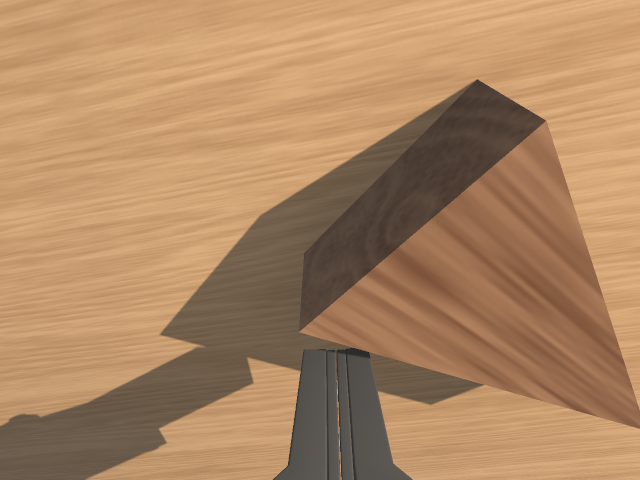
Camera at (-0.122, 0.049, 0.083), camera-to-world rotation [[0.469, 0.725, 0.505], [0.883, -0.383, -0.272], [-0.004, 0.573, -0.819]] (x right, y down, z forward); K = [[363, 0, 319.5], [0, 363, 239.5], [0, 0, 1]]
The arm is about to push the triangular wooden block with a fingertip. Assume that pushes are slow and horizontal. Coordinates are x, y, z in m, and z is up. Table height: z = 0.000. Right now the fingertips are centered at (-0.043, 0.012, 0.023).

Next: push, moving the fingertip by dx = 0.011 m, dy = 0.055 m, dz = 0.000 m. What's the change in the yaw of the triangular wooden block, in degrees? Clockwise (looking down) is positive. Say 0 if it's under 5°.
-23

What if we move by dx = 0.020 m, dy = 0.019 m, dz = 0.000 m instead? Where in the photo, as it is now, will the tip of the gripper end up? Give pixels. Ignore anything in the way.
(427, 394)

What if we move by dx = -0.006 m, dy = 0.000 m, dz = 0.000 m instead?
(326, 362)
